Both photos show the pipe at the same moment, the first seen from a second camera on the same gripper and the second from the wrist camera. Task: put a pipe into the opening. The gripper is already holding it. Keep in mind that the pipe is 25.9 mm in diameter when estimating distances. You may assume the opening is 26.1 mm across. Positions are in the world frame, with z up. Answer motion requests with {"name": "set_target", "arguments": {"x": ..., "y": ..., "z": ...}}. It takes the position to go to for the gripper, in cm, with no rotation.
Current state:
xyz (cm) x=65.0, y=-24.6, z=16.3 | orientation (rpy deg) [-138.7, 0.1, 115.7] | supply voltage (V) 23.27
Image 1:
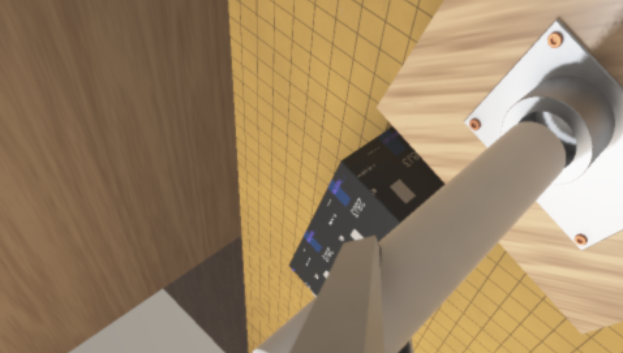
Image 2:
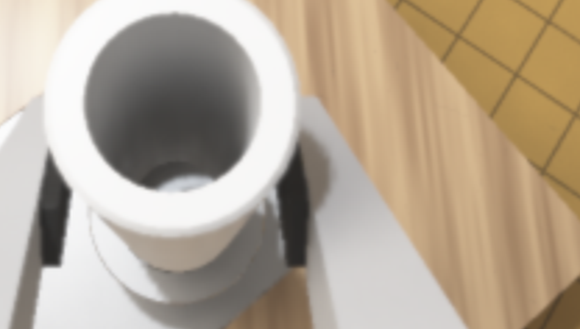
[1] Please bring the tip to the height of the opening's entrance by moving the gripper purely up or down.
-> {"name": "set_target", "arguments": {"x": 65.0, "y": -24.6, "z": 15.4}}
